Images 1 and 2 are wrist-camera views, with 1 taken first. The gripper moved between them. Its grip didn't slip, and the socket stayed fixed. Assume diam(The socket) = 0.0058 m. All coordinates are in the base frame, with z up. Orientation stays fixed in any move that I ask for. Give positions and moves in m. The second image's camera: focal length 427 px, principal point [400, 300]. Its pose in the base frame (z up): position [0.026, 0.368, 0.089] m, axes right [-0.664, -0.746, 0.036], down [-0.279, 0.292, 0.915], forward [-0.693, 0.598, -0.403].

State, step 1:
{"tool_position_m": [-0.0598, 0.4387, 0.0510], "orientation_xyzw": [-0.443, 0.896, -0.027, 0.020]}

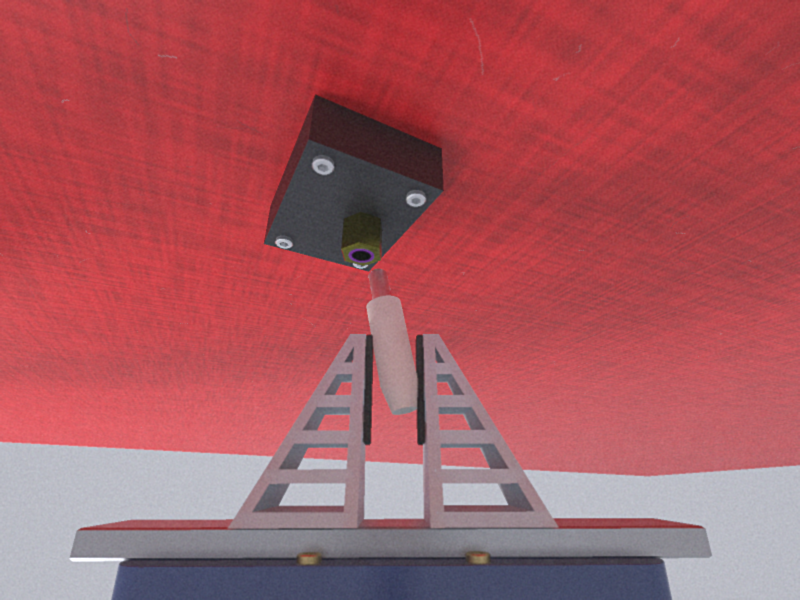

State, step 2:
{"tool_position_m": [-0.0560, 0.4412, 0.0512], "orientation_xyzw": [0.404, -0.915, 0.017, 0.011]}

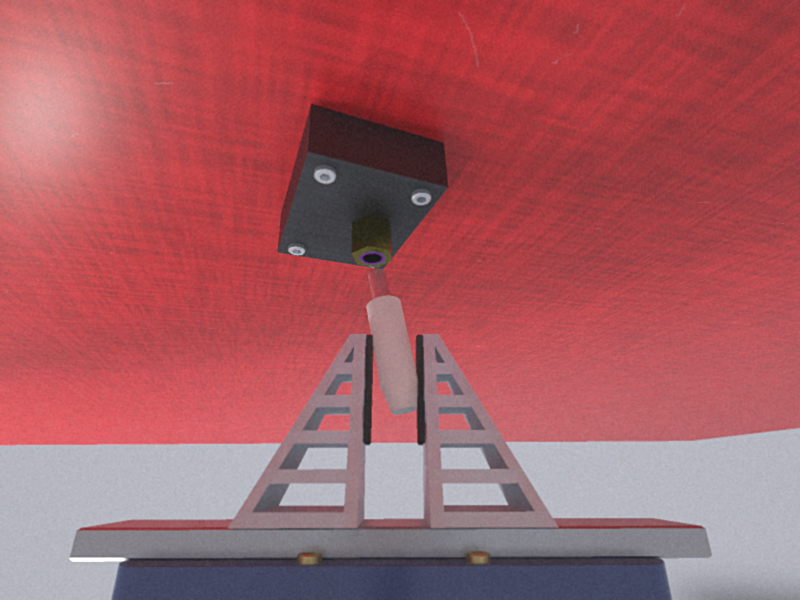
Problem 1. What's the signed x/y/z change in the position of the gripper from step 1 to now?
[0.0038, 0.0025, 0.0002]
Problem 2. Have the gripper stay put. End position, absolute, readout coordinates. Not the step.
[-0.0560, 0.4412, 0.0512]
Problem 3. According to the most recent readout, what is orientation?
[0.404, -0.915, 0.017, 0.011]
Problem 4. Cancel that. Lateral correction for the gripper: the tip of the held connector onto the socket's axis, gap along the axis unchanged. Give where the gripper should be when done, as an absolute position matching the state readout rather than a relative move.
[-0.0537, 0.4409, 0.0512]
